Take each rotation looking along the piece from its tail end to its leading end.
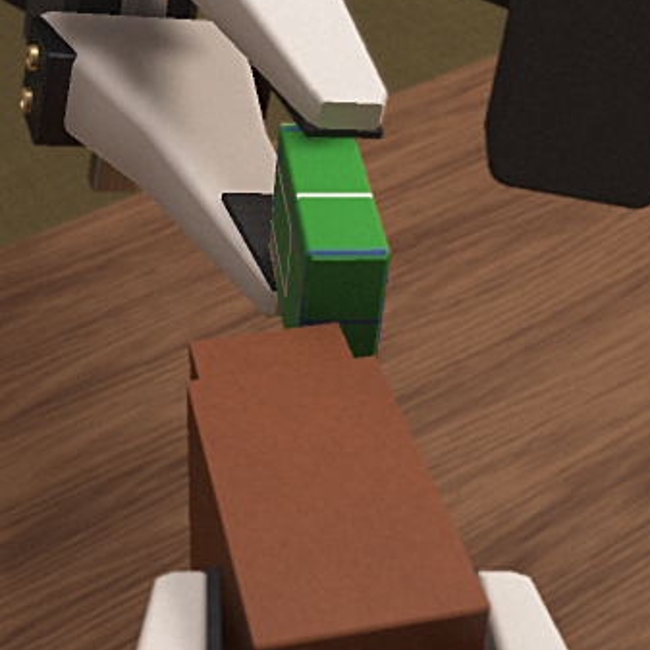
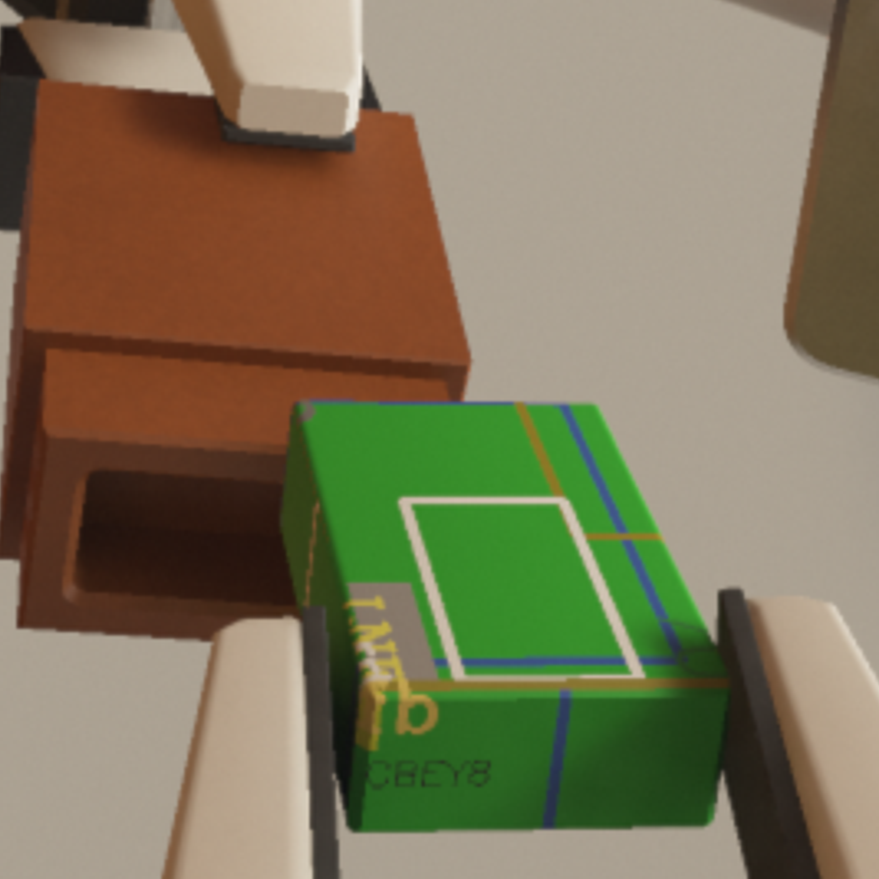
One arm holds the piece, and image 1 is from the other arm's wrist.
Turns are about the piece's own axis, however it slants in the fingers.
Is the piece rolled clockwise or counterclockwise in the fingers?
Clockwise
